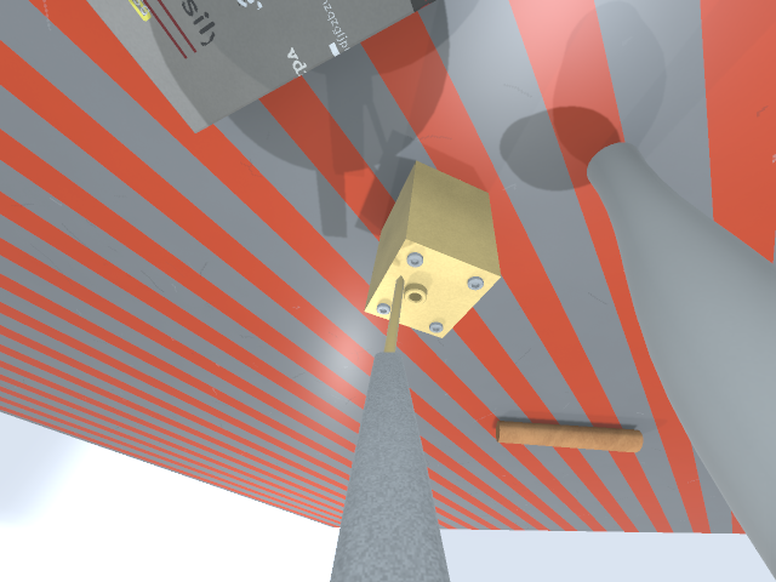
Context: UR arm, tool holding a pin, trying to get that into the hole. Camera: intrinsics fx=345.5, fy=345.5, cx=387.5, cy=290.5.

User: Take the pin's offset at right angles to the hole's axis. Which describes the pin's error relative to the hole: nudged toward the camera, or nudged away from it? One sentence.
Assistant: It's nudged toward the camera.
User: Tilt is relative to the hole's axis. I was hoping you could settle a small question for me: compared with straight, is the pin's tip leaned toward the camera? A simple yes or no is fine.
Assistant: No
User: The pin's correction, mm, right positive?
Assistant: 5.1 mm
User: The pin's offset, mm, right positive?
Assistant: -5.1 mm
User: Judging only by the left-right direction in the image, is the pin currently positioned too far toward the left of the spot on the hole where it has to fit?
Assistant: Yes
